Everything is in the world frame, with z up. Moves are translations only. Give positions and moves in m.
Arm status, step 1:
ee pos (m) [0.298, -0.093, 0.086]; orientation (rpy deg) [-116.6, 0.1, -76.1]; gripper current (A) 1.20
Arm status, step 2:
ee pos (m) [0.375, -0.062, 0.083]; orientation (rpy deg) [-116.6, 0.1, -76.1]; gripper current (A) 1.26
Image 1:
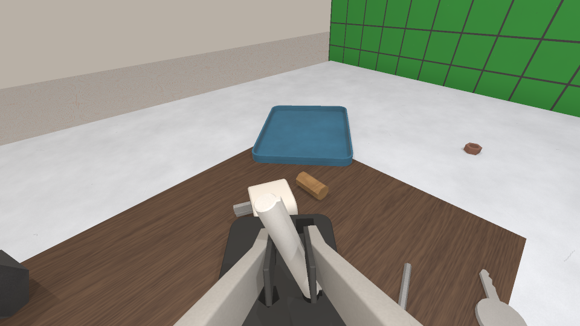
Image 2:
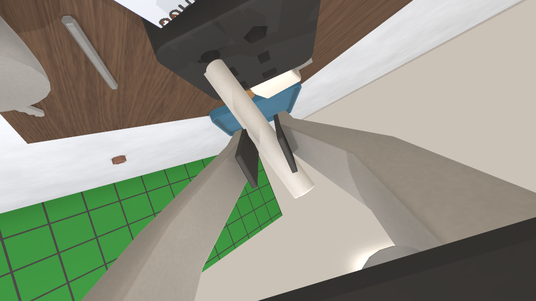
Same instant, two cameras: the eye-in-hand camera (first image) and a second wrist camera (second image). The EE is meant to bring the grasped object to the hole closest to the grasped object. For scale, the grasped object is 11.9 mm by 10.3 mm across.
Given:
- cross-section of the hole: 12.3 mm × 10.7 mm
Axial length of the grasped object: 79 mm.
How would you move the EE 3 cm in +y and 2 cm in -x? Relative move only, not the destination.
[-0.020, 0.030, 0.000]
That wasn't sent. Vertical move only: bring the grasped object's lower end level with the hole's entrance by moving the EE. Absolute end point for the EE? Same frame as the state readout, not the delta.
[0.375, -0.062, 0.078]
